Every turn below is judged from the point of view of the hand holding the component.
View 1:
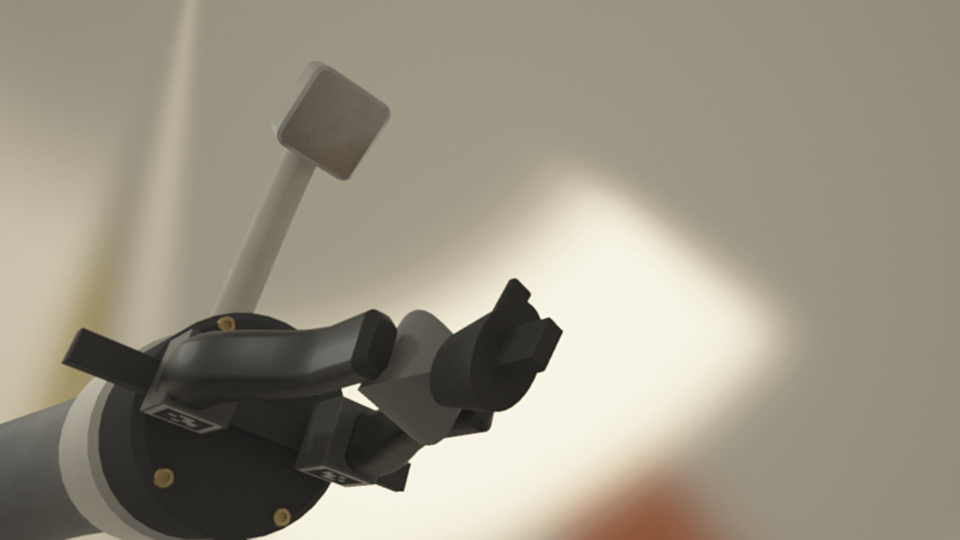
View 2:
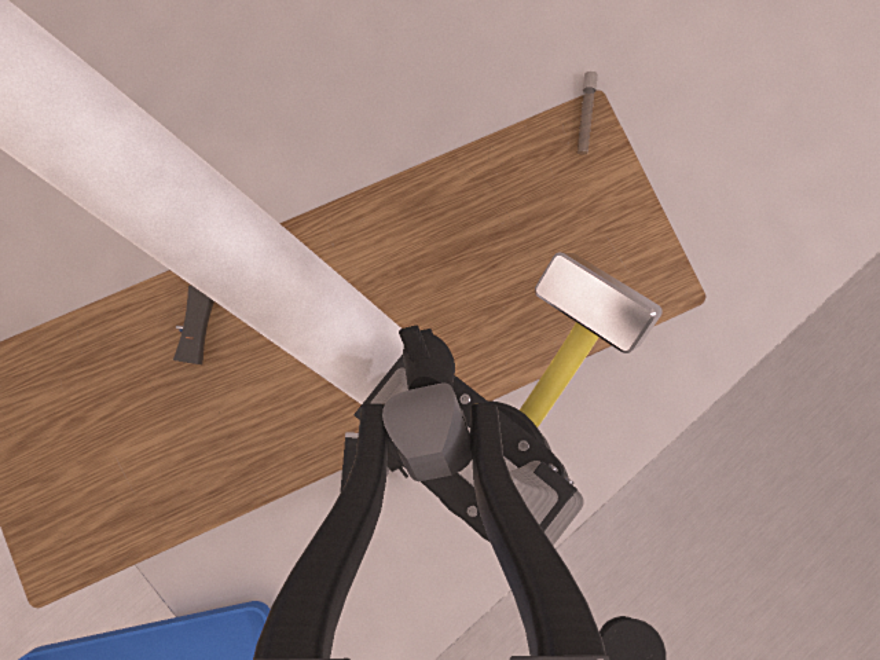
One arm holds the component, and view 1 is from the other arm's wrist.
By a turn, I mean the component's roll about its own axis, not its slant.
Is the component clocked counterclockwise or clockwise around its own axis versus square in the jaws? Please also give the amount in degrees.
counterclockwise, 16.4°
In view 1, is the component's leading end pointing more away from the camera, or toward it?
toward
